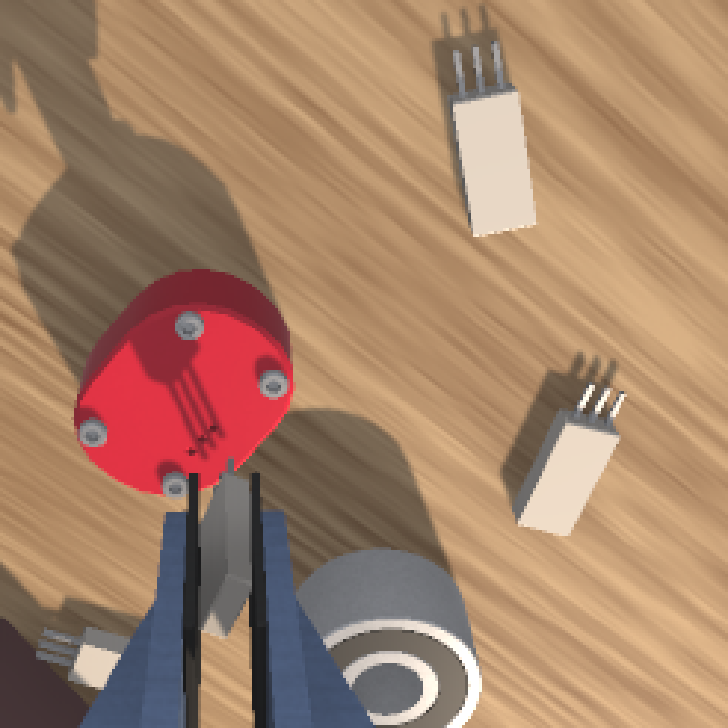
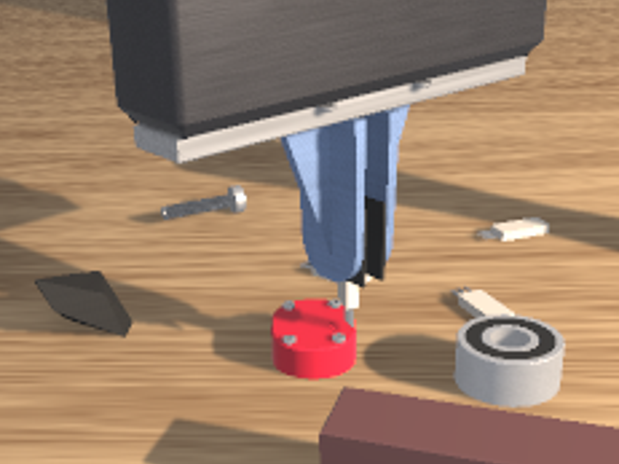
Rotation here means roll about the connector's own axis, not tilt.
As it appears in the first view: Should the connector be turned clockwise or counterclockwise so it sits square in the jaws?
counterclockwise
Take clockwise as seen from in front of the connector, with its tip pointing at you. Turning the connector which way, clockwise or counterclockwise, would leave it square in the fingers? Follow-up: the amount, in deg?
clockwise, 24°
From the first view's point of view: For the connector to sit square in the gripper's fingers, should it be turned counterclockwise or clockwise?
counterclockwise
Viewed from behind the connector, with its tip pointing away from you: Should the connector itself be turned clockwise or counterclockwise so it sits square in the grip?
counterclockwise
